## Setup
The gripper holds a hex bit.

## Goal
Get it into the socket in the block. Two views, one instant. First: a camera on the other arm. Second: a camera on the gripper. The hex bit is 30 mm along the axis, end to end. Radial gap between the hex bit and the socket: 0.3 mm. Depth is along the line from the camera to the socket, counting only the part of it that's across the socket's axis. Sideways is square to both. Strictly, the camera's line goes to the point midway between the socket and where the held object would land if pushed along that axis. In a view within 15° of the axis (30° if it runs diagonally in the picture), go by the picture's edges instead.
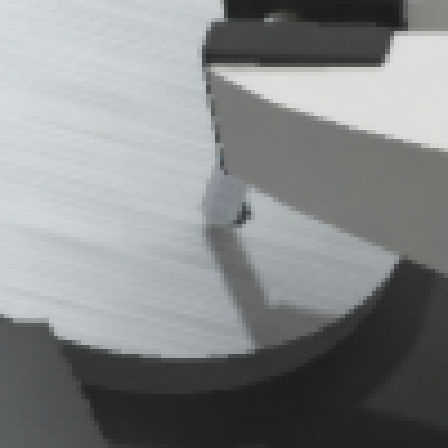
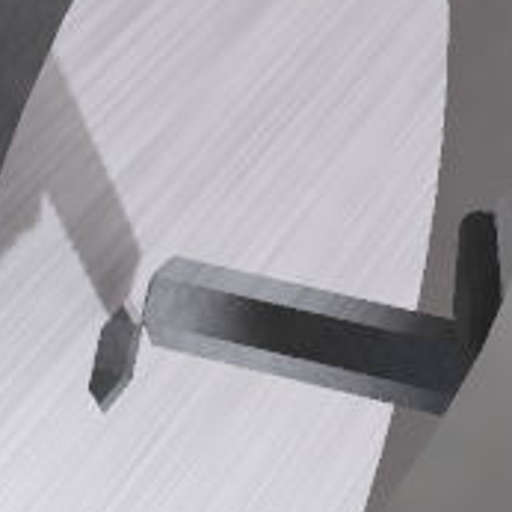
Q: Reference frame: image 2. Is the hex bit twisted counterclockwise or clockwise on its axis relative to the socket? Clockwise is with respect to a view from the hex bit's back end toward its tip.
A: clockwise

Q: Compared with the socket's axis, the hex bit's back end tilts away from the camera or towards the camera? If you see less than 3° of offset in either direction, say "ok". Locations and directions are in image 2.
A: ok

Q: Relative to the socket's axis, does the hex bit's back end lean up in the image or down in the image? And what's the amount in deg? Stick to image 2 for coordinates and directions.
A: 1° up
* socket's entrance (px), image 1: (230, 208)
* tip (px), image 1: (217, 214)
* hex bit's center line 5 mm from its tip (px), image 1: (228, 184)
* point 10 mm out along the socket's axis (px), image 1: (255, 149)
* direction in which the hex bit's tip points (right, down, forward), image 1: [-0.03, 0.66, 0.75]
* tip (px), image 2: (157, 299)
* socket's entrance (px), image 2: (116, 355)
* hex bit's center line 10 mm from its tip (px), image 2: (361, 347)
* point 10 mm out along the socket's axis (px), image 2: (315, 409)
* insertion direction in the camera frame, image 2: [-0.93, -0.20, 0.31]
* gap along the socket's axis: 1.4 mm
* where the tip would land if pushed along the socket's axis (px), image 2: (129, 291)
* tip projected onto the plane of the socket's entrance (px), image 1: (214, 222)

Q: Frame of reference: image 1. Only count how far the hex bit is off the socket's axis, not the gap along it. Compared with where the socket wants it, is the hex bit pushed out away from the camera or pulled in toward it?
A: Pulled in
